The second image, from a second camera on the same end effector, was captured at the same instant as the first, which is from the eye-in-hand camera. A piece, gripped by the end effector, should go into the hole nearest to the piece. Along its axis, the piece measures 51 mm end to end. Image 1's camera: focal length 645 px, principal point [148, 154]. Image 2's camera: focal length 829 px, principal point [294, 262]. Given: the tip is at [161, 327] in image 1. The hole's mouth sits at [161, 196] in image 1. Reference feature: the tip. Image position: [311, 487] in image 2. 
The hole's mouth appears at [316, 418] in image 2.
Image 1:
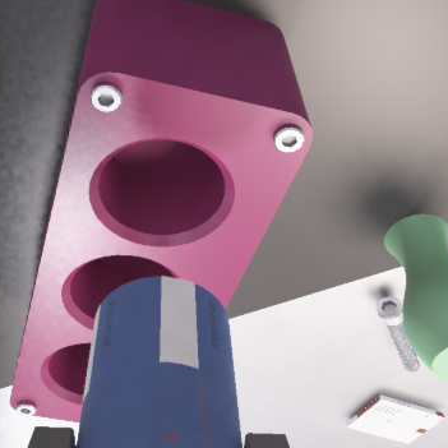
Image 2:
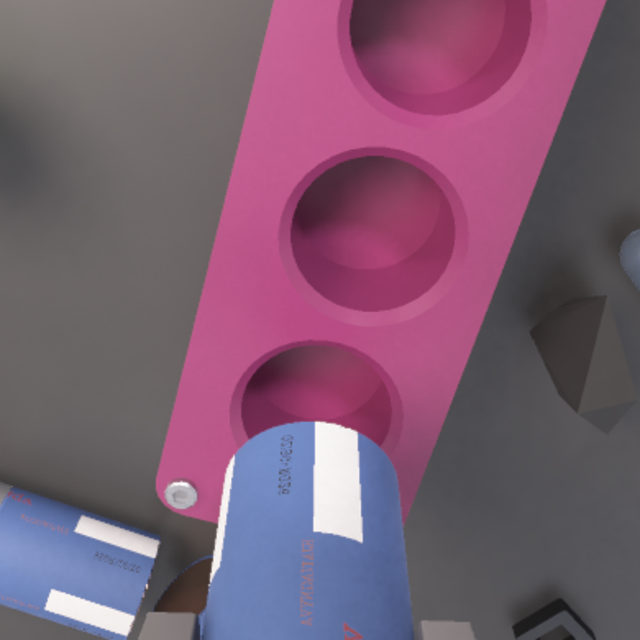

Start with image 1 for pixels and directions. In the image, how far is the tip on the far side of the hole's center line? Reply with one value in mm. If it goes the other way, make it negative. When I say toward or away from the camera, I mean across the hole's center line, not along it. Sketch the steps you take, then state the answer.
Image 1: tip at [161, 327], hole at [161, 196]
Image 2: tip at [311, 487], hole at [316, 418]
Let g be the gap along the axis, d the offset away from image 1's camera, and s the offset to the right in image 1
s ≈ 0.2 mm
In image 1 it looks 25.3 mm out along the axis: 0.67 g + 0.74 d = 25.3
In image 2 it looks 10.1 mm out along the axis: 0.52 g - 0.85 d + 0.02 s = 10.1
Solving: g = 30.4 mm, d = 6.7 mm
Final answer: 6.7
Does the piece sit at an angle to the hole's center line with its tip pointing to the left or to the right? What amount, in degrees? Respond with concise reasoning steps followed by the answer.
Tip at [161, 327]
20 mm back along its center line: [159, 414]
If it were straight, that would be at [161, 426]
The difference has a component of 1.2 px to the left
At about 5.99 px/mm, that's 1.2 / 5.99 = 0.2 mm
Its rear end leans asin(0.2 / 20) = 1° that way, so its tip points to the right
Final answer: 1 degree right
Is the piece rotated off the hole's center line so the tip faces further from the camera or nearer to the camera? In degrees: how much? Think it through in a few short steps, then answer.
Tip at [161, 327]
20 mm back along its center line: [159, 414]
If it were straight, that would be at [161, 426]
The difference has a component of 9.7 px nearer to the camera
At about 3.17 px/mm, that's 9.7 / 3.17 = 3.1 mm
Its rear end leans asin(3.1 / 20) = 9° that way, so its tip points further from the camera
Final answer: 9 degrees further
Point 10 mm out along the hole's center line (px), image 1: [161, 227]
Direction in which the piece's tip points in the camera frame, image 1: [0.03, -0.49, 0.87]
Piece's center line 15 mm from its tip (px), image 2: [309, 568]
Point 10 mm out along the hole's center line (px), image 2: [314, 448]
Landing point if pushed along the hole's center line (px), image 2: [315, 387]
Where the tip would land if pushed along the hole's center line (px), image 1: [162, 217]
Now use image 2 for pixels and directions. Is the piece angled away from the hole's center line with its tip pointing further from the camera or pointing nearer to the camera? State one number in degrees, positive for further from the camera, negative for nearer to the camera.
-9
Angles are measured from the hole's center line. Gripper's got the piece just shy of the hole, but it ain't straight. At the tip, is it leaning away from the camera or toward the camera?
Toward
